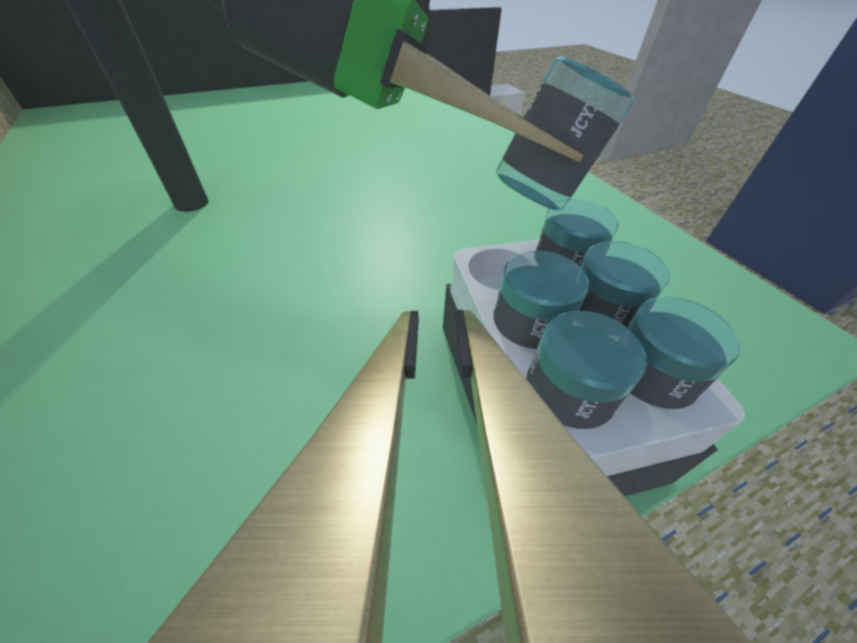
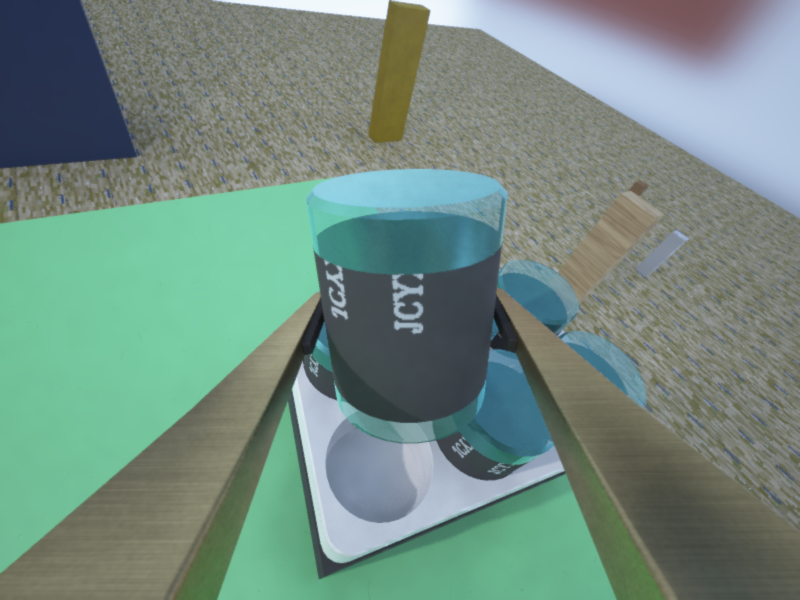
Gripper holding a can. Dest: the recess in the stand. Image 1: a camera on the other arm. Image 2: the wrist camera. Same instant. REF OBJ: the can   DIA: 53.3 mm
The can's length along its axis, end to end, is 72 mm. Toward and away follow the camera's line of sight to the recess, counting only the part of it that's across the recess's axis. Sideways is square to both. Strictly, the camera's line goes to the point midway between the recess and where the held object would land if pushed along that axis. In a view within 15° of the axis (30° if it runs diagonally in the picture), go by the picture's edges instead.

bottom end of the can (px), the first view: [528, 191]
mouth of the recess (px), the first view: [501, 268]
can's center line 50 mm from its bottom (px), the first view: [572, 116]
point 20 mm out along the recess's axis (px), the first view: [506, 248]
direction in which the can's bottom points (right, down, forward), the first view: [-0.41, 0.75, 0.53]
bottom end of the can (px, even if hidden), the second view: [409, 386]
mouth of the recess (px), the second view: [380, 459]
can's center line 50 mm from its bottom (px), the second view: [407, 260]
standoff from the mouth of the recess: 6.68 cm
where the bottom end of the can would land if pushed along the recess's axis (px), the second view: [379, 444]
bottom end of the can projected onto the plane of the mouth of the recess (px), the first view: [510, 268]
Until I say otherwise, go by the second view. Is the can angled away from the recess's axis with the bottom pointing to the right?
yes
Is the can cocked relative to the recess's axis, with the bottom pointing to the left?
no
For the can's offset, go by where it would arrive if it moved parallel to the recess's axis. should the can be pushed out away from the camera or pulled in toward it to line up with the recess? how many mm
pulled in toward the camera, 5.5 mm
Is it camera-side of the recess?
No.
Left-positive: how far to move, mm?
-4.3 mm
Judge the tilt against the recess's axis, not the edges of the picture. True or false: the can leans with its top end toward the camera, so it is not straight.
False
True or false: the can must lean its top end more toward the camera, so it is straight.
True
